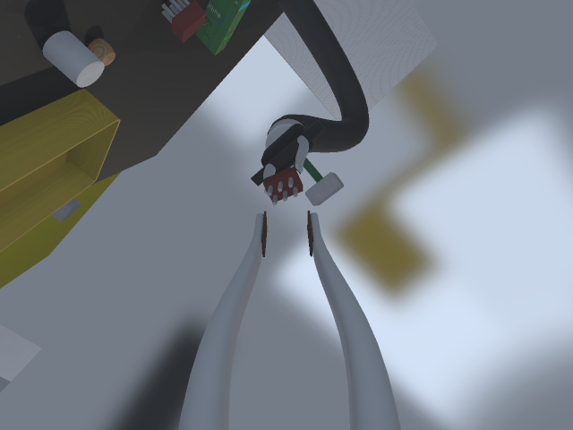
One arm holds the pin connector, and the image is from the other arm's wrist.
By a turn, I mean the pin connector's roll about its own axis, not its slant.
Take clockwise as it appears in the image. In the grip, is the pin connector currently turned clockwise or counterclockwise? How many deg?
clockwise, 17 degrees
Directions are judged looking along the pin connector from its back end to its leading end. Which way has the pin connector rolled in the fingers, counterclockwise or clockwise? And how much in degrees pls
counterclockwise, 17 degrees
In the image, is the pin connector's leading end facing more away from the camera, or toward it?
toward
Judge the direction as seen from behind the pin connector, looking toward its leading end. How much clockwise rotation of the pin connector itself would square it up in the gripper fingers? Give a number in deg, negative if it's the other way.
+17
